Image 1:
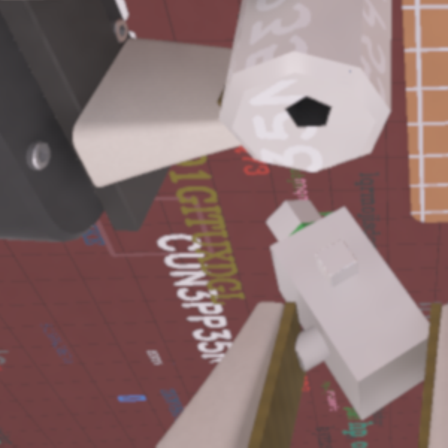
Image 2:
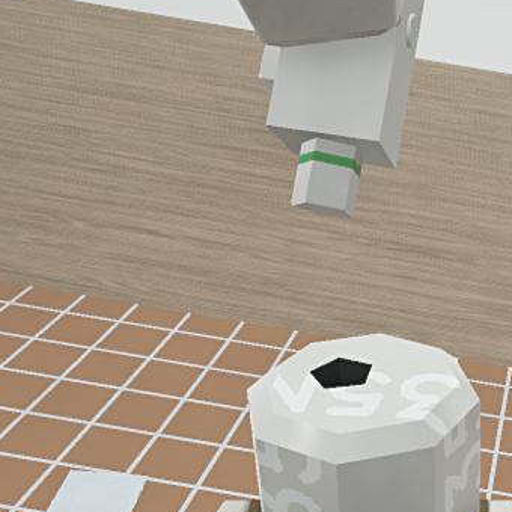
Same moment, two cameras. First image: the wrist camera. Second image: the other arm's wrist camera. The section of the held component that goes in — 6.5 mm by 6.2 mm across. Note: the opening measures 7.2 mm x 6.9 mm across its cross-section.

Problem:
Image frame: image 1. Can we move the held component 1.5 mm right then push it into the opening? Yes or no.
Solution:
No. Swing the held component's tail end 32.5° left, pivoting on its tip. Then make that move, and guide it straight in.
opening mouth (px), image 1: (309, 113)
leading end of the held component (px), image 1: (288, 214)
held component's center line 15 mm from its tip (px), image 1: (343, 295)
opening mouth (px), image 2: (342, 373)
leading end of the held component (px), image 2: (322, 210)
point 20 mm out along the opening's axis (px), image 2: (330, 206)
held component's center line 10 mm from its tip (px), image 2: (339, 116)
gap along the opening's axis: 20.1 mm
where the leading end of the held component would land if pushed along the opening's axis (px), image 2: (335, 379)
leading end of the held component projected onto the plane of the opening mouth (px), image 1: (299, 111)
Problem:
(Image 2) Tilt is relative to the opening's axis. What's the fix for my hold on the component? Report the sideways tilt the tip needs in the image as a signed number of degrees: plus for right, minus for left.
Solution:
14.0°
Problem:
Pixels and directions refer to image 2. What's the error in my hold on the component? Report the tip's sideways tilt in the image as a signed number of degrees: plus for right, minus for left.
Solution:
-14.0°
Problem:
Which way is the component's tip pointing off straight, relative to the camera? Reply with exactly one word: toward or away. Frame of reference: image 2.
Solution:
toward
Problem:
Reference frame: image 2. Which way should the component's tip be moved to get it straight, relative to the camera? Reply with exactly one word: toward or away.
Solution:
away
